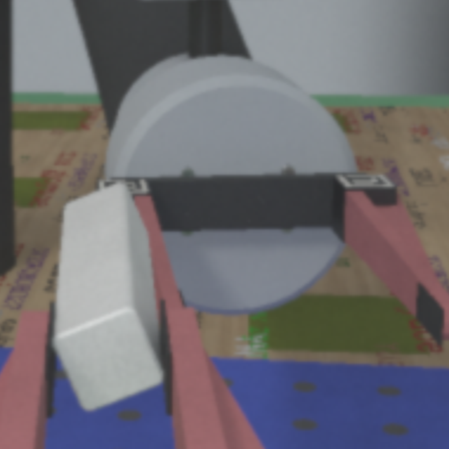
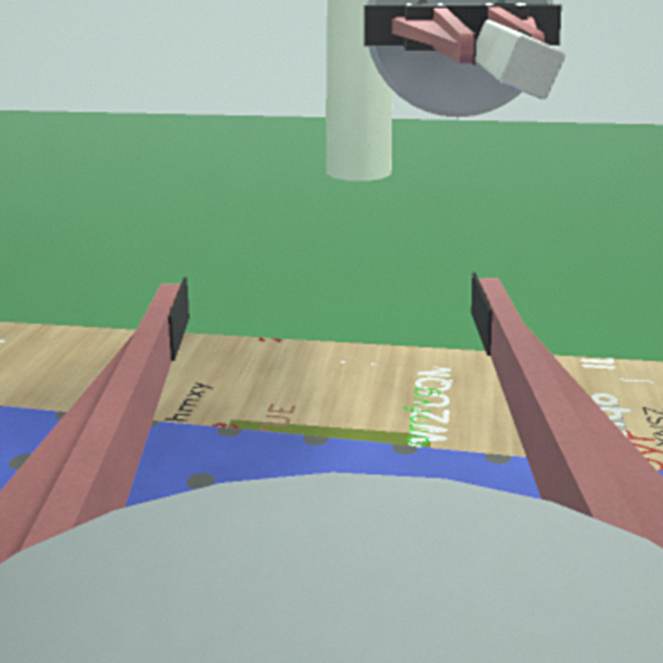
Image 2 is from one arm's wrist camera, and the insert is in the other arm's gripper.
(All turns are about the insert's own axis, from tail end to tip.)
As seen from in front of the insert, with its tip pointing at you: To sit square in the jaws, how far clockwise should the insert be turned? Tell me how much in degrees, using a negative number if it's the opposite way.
-22.0
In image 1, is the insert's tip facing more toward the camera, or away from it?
Away
